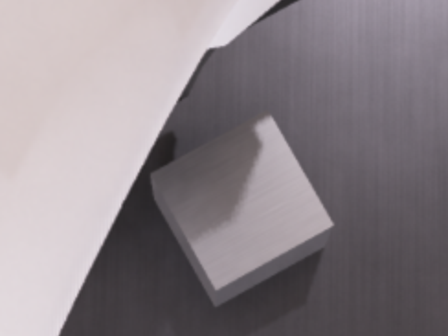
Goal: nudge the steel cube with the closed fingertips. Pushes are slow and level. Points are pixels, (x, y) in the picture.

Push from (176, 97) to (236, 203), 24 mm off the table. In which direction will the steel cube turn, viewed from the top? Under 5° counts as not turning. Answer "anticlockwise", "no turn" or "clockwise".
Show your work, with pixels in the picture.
In the picture, it goes mostly down.
The center of mass is at (240, 211).
The push's line passes through the center of mass.
Pushing down, through the center of mass, slides it with almost no turn.
Answer: no turn
